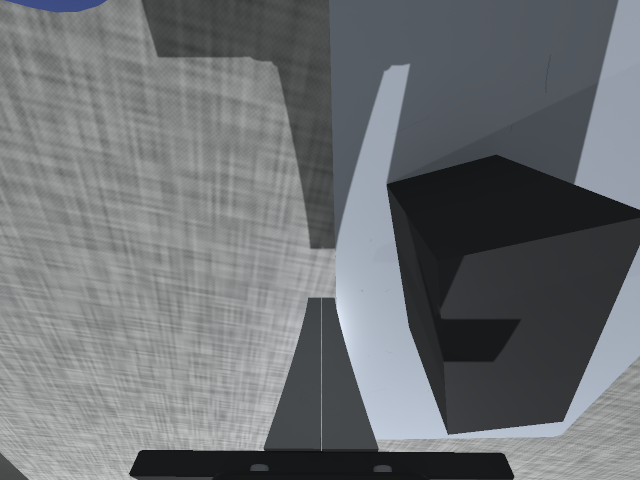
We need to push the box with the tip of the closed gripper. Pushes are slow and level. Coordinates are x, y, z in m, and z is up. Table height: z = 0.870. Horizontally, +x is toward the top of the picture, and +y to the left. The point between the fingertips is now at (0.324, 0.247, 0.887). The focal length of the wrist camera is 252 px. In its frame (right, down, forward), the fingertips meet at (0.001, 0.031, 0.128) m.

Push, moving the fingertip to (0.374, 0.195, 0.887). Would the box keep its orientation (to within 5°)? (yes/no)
no

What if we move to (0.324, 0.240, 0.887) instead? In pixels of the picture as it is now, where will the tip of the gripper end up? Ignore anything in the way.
(334, 301)

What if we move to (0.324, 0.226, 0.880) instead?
(361, 292)
